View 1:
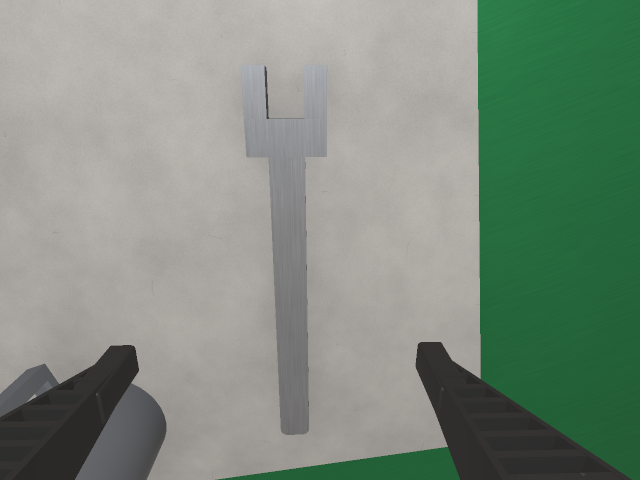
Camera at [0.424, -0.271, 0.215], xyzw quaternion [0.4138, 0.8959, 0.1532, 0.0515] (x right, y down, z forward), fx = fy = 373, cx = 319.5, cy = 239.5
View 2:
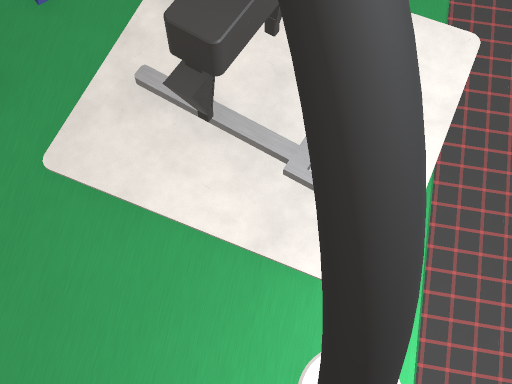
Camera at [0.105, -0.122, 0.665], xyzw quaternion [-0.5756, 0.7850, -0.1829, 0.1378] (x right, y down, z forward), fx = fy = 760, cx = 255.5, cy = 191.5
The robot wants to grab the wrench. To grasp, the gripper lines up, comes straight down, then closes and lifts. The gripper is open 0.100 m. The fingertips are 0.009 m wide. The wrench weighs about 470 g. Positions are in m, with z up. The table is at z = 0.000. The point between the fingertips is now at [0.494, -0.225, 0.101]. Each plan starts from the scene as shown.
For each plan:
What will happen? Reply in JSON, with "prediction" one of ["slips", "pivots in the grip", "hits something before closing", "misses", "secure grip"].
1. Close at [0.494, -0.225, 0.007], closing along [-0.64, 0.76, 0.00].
{"prediction": "secure grip"}
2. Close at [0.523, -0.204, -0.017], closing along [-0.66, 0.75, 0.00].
{"prediction": "hits something before closing"}
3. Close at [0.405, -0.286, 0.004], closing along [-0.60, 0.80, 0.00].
{"prediction": "pivots in the grip"}
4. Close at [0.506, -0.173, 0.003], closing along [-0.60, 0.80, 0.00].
{"prediction": "pivots in the grip"}
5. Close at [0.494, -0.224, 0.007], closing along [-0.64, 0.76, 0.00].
{"prediction": "secure grip"}
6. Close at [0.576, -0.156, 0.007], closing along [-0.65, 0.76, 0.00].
{"prediction": "pivots in the grip"}
